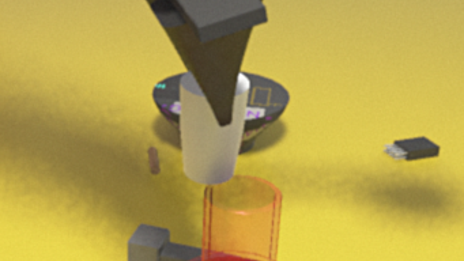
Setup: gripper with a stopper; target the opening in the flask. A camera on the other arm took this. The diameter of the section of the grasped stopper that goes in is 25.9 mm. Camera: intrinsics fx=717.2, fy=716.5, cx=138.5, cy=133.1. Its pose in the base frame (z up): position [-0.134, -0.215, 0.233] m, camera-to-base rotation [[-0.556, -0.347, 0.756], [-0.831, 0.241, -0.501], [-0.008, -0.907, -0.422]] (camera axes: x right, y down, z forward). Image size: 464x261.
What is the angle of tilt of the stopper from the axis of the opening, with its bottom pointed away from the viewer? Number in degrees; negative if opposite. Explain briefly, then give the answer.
If it were straight, the stopper would be seen about 62° from end-on
It's seen about 57° from end-on
Its top leans 62 - 57 = 5° toward the viewer, so its bottom points away from the viewer
So: +5

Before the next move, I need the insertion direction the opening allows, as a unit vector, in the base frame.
[0.00, 0.00, -1.00]

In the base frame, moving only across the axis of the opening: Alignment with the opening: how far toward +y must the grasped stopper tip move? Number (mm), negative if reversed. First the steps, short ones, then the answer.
Move to the right ≈ 14.7 mm, along [-0.66, -0.75, 0.00]
Move away from the viewer ≈ -14.2 mm, along [0.75, -0.66, 0.00]
y: 14.7 × -0.75 + -14.2 × -0.66 = -1.7 mm
So: -1.7

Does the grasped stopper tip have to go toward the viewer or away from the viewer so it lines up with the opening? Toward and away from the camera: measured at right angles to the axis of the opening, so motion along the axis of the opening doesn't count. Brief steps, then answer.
Bottom at [208, 170], opening at [242, 192]
Gap along the axis ≈ 2.1 mm
Pushed straight in, it lands at [208, 174]
Its miss has a component of 16.2 px away from the viewer
Scale that way ≈ 1.15 px/mm
Offset = 16.2 / 1.15 = 14.1 mm
So: Toward

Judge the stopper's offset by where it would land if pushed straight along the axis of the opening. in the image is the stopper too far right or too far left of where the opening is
too far left

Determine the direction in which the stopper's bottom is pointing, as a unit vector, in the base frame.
[0.09, -0.04, -1.00]
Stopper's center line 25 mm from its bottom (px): [212, 119]
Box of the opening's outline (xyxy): [210, 177, 275, 209]
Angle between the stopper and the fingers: 14°
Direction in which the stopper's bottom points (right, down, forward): [-0.01, 0.86, 0.51]
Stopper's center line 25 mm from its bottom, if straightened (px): [210, 116]
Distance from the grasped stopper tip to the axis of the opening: 20.4 mm
